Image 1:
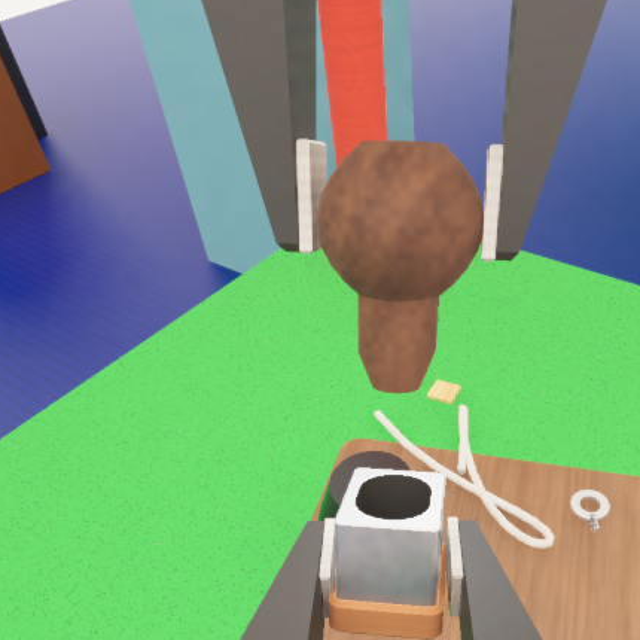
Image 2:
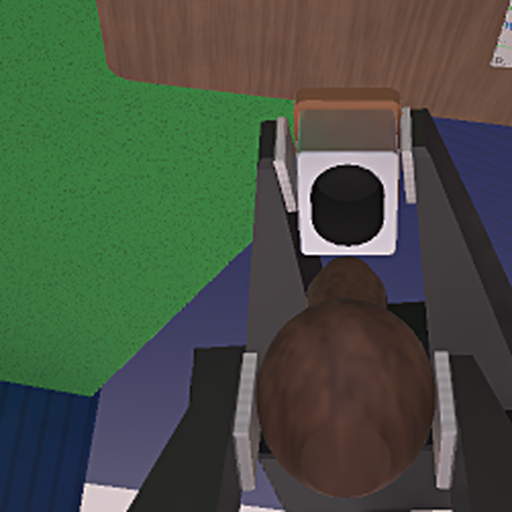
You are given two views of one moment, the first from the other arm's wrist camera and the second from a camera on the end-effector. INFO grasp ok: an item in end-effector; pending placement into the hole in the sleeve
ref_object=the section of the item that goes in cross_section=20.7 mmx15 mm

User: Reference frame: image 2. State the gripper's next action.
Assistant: It's lined up and straight, so slide it straight in.
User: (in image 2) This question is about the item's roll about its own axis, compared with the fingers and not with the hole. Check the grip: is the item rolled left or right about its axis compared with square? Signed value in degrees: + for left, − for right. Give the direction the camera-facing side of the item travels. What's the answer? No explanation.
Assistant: 0
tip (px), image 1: (396, 383)
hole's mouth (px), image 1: (394, 495)
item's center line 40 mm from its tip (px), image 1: (402, 164)
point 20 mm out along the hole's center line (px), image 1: (396, 408)
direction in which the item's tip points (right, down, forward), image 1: [-0.03, 0.91, 0.40]
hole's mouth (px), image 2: (347, 206)
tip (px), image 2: (347, 282)
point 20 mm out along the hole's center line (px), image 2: (347, 265)
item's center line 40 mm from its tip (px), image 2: (345, 444)
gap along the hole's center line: 25.3 mm
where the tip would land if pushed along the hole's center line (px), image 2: (347, 206)
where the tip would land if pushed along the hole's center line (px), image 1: (394, 495)
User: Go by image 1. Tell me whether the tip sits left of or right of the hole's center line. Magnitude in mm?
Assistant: 0.0 mm
